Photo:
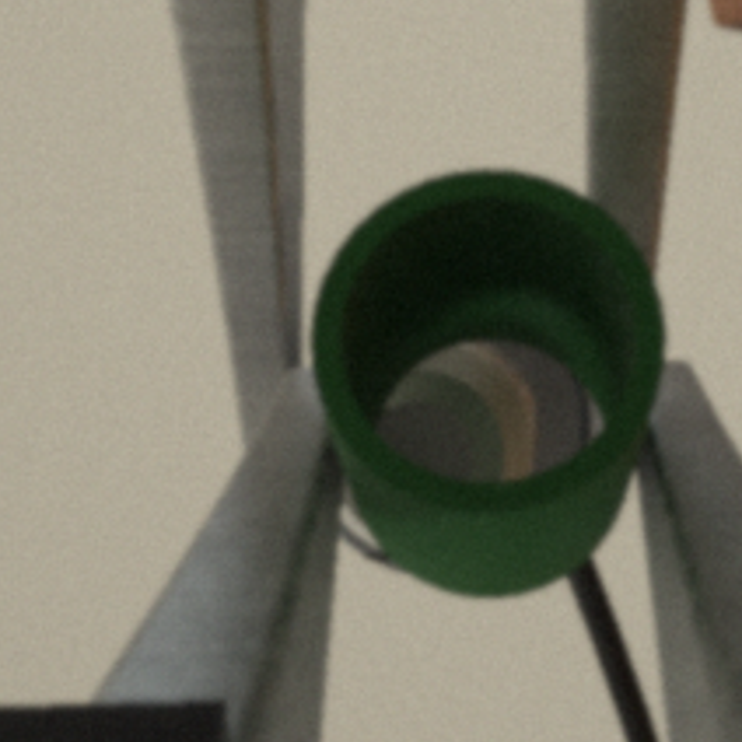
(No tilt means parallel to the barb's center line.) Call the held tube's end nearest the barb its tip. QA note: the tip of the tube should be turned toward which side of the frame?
Right
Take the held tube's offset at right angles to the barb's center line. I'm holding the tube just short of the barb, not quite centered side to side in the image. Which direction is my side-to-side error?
Rightward.
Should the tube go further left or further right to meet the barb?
left
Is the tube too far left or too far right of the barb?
right
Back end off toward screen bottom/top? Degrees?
Toward screen top, 19°
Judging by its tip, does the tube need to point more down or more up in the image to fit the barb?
up
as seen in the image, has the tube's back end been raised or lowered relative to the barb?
it's been raised.
